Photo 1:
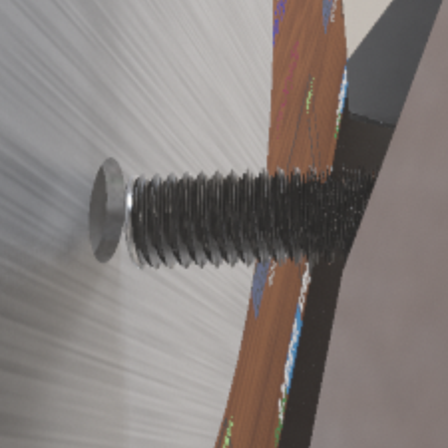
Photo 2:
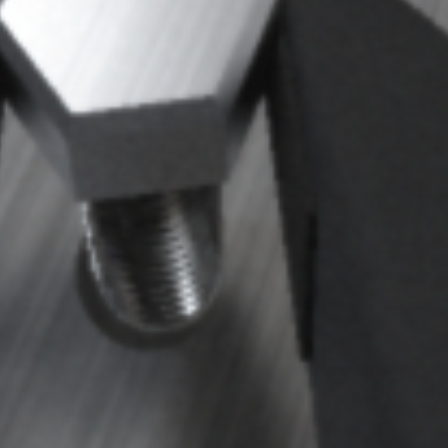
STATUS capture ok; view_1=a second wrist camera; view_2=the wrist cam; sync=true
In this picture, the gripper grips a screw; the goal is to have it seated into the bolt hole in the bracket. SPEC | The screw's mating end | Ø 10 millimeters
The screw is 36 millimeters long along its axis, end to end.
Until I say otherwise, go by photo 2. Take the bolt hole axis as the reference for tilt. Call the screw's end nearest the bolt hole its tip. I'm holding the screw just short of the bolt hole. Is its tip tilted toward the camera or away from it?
Toward the camera.

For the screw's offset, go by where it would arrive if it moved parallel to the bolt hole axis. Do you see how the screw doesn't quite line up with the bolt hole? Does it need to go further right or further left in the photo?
It needs to go further left.

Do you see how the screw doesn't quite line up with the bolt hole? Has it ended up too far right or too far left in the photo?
It's ended up too far right.

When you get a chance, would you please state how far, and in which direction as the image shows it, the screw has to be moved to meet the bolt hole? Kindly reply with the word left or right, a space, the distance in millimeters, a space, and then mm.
left 1 mm

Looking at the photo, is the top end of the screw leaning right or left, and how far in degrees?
Left, 8.1°
